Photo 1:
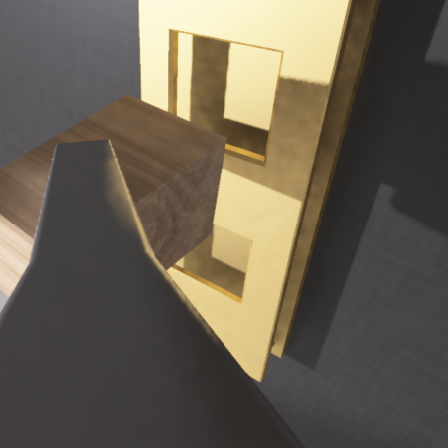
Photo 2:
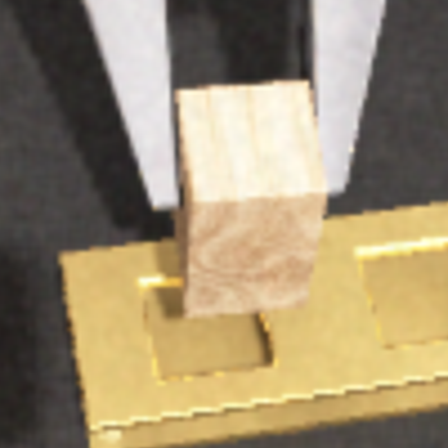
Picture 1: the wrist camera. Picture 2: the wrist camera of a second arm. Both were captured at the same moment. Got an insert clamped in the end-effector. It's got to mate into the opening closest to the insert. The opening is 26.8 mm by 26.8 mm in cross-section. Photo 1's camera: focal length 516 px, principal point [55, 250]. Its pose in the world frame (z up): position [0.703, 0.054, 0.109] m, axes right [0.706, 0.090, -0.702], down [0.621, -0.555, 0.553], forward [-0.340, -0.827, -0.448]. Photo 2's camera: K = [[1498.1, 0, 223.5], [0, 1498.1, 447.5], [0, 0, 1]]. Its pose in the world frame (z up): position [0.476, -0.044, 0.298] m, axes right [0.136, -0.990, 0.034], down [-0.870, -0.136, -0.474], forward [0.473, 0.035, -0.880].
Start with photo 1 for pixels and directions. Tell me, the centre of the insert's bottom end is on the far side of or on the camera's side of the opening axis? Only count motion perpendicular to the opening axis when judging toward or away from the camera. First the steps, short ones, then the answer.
Photo 1: tip at [172, 163], opening at [217, 98]
Photo 2: tip at [238, 262], opening at [207, 321]
Let g be the gap along the axis, d the offset away from photo 1's camera, and s the offset downward in photo 1
s ≈ 5.7 mm
In photo 1 it looks 15.7 mm out along the axis: 0.65 g + 0.76 d - 0.03 s = 15.7
In photo 2 it looks 13.4 mm out along the axis: 0.55 g - 0.41 d + 0.73 s = 13.4
Solving: g = 19.8 mm, d = 4.0 mm
Answer: far side
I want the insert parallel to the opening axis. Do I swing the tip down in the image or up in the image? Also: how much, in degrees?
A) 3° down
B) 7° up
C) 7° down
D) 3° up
D
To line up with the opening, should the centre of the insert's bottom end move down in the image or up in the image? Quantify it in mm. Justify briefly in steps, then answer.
Tip at [172, 163], opening at [217, 98]
Gap along the axis ≈ 19.9 mm
Pushed straight in, it lands at [220, 125]
Its miss has a component of 23.5 px down in the image
Scale that way ≈ 4.13 px/mm
Offset = 23.5 / 4.13 = 5.7 mm
Answer: up, 5.7 mm
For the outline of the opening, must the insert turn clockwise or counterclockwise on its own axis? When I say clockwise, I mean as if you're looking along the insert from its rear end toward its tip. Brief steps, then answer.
Across its tip, its midline runs from [132, 143] to [217, 187]
Matched to the opening, that would run from [132, 146] to [218, 184]
So it's rolled about 4° clockwise
Answer: counterclockwise
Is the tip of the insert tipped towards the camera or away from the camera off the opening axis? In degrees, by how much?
towards, 3°
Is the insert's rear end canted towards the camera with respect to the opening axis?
no
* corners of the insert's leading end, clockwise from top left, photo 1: [132, 97], [225, 137], [210, 228], [131, 183]
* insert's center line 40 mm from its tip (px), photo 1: [39, 256]
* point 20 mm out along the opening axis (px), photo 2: [209, 271]
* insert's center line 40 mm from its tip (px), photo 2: [249, 155]
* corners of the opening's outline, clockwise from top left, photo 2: [141, 282], [252, 266], [275, 362], [160, 378]
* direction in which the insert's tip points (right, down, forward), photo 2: [-0.05, 0.41, 0.91]
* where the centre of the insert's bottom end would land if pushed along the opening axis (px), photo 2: [234, 312]
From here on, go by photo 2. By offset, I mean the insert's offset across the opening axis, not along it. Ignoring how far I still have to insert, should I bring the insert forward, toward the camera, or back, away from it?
I should bring it forward.
